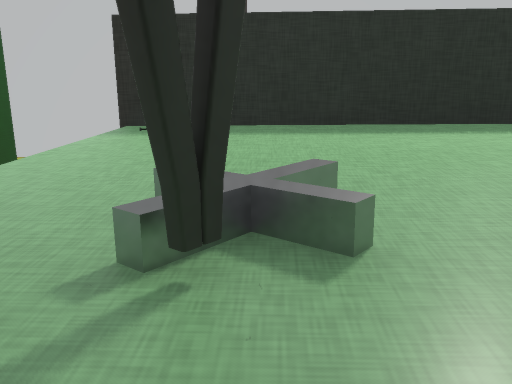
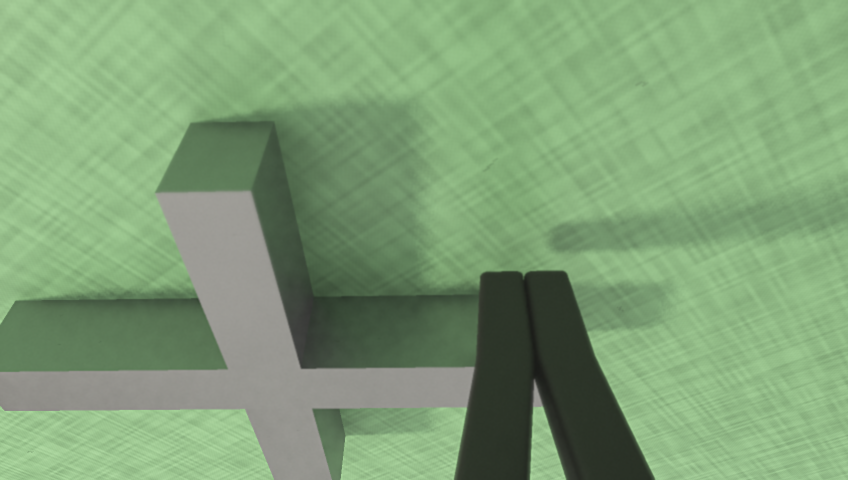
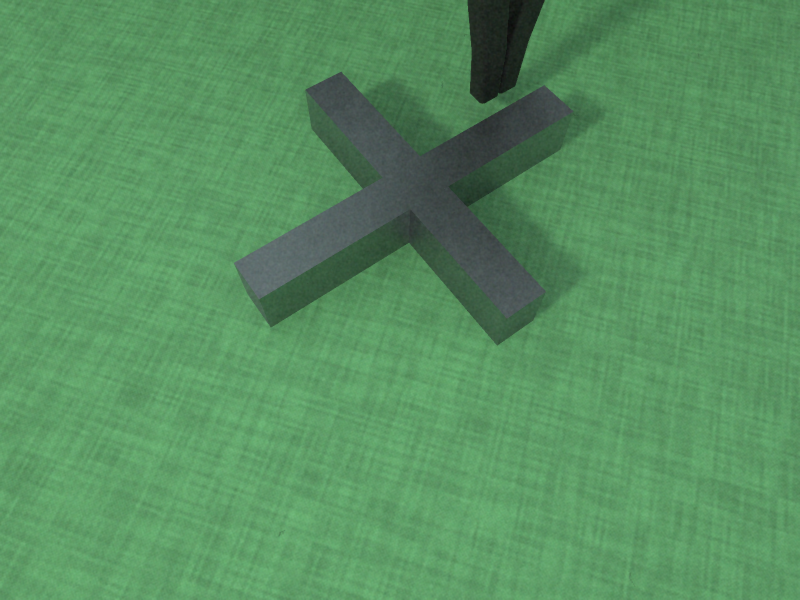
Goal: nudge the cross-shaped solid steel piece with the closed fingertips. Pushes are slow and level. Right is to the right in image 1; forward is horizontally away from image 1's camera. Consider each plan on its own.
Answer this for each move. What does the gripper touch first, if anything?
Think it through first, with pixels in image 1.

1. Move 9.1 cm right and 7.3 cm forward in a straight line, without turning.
Path of the gripper's tip: (195, 242) to (390, 193)
Height above the table: 1.3 cm to 1.3 cm
After 4.3 cm, a finger hits the cross-shaped solid steel piece at (304, 193).
Answer: The cross-shaped solid steel piece

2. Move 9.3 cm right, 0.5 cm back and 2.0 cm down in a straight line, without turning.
Path of the gripper's tip: (195, 242) to (451, 295)
Height above the table: 1.3 cm to -0.6 cm
After 6.4 cm, a finger hits the table at (360, 275).
Answer: The table
